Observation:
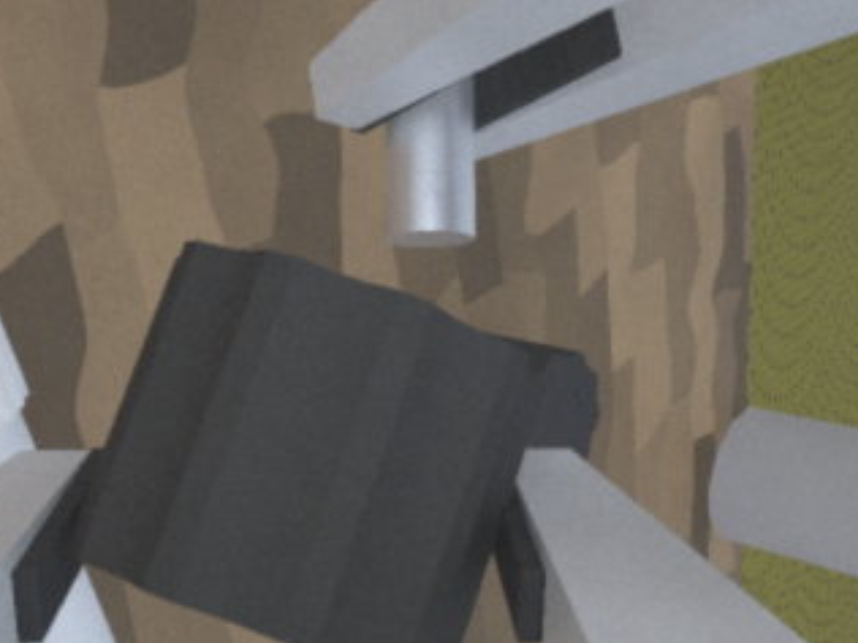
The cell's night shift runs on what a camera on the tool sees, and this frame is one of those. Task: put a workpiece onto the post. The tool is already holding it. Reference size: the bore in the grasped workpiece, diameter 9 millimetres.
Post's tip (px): [429, 239]
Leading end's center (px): [359, 321]
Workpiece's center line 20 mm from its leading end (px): [267, 580]
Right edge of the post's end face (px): [474, 238]
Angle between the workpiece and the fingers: 67.0°
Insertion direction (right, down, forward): [0.00, -1.00, 0.05]
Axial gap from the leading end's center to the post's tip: 11 mm
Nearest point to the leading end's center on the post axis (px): [430, 349]
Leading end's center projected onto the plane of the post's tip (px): [359, 179]
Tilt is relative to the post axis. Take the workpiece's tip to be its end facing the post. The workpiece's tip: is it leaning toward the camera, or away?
away
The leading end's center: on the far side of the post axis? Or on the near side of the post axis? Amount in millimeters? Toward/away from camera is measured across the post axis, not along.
Near side, 24 mm
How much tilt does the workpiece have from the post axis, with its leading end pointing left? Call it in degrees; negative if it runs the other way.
-19.2
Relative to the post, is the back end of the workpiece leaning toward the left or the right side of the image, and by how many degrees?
Toward the left side, 19.2 degrees
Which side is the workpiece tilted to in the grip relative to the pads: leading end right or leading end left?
Right
